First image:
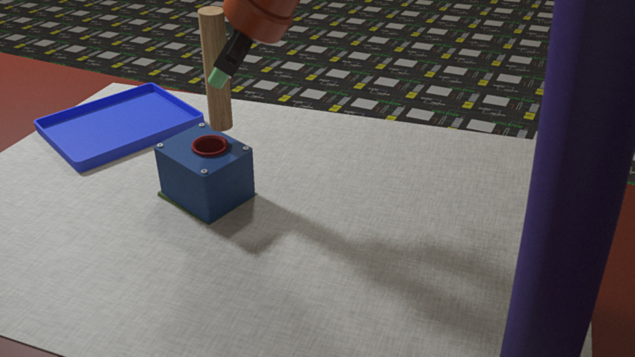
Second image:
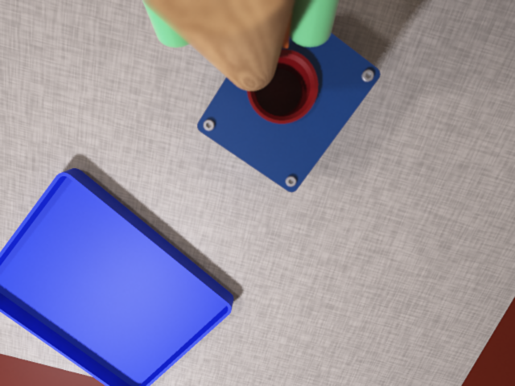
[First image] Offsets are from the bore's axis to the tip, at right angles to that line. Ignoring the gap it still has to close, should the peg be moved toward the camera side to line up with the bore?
Yes
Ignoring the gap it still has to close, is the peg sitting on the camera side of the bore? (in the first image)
No
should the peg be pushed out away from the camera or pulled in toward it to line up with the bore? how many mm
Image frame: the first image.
pulled in toward the camera, 11.4 mm
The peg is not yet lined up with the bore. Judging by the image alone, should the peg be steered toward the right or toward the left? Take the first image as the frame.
Toward the left
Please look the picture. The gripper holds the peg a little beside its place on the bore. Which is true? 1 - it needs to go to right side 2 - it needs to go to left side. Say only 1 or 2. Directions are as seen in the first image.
2
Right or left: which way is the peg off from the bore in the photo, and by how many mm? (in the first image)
Right, 12.5 mm
